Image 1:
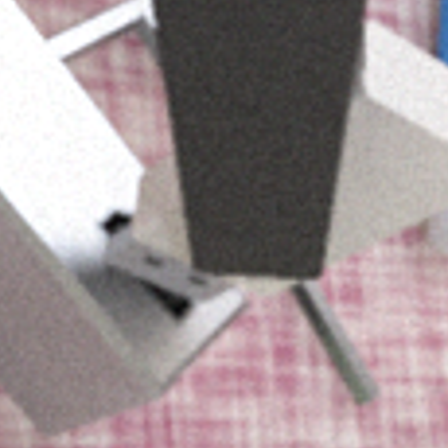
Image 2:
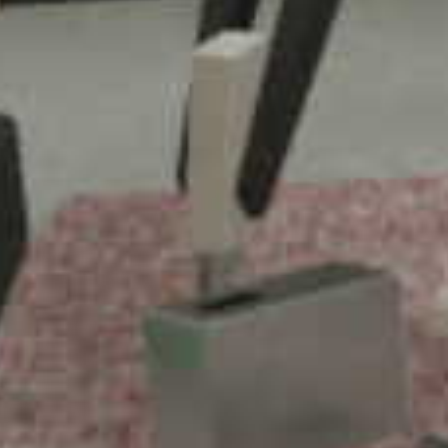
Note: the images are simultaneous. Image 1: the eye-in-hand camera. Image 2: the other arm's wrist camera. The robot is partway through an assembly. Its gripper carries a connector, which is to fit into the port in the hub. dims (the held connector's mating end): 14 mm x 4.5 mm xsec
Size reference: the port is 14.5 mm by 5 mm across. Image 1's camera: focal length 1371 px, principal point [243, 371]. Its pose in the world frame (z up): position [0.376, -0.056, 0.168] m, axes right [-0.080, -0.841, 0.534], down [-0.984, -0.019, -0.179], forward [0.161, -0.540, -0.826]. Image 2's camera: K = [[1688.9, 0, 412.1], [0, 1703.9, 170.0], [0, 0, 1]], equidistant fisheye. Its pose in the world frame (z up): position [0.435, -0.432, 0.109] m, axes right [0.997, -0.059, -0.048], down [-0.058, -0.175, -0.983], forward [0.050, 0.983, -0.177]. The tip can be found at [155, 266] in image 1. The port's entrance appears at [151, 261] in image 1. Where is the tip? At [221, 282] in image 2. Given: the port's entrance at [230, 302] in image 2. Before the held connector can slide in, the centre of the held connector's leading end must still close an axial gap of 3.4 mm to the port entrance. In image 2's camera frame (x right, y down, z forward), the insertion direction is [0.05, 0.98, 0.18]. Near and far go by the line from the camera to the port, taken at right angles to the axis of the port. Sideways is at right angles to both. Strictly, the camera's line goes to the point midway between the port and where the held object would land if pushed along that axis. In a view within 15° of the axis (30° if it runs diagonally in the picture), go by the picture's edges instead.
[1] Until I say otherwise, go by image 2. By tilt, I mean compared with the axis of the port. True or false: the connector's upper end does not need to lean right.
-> true

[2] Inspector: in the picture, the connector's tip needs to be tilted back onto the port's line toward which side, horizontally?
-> Right

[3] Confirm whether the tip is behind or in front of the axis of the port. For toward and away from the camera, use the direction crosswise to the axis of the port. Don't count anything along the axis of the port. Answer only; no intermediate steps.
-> behind

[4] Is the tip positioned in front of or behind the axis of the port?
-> behind

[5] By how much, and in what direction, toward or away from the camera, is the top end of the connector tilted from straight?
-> 8° toward the camera

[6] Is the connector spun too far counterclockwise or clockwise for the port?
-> Counterclockwise
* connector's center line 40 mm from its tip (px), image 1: [406, 120]
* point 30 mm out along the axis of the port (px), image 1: [297, 186]
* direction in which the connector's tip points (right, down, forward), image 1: [-0.63, 0.28, 0.73]
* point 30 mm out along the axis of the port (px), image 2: [219, 138]
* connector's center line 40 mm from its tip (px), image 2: [229, 68]
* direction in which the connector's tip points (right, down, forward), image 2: [-0.07, 0.95, 0.30]
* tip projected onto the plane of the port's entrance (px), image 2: [222, 300]
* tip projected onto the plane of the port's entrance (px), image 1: [141, 273]

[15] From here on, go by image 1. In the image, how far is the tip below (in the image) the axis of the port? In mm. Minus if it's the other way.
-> +0.7

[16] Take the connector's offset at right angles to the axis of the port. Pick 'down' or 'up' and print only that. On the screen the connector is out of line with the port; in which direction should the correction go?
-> up
